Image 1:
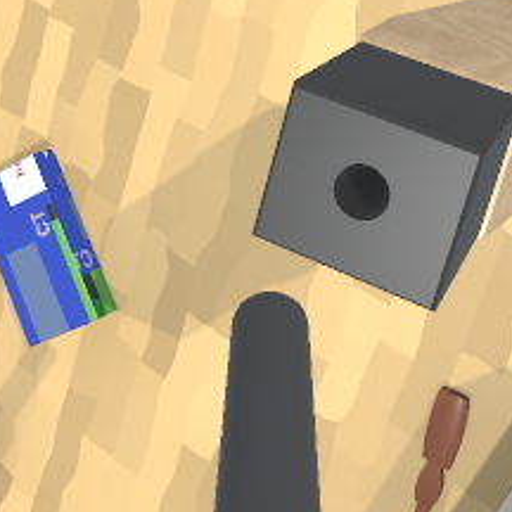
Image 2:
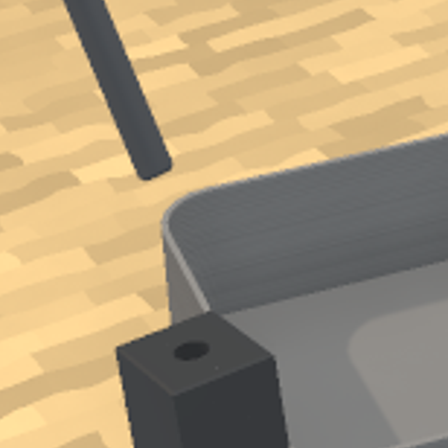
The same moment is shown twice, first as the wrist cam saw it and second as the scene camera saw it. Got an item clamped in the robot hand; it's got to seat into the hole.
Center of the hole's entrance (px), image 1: (361, 192)
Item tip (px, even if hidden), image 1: (270, 323)
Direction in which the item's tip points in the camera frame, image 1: [-0.01, -0.16, 0.99]
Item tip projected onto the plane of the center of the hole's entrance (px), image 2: (187, 345)
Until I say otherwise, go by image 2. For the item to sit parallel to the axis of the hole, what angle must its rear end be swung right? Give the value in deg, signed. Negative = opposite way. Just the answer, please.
12.9
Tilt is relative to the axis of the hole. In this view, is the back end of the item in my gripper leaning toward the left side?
Yes
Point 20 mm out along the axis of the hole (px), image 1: (324, 230)
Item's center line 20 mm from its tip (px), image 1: (269, 403)
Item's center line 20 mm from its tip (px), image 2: (128, 105)
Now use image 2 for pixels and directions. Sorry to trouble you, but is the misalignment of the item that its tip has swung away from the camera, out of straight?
No
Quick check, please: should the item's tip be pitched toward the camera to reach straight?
No
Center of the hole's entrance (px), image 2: (191, 350)
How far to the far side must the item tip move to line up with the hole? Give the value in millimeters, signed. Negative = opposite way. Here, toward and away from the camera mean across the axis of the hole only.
-3.4
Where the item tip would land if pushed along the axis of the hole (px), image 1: (378, 202)
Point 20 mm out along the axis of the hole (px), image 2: (179, 284)
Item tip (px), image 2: (157, 175)
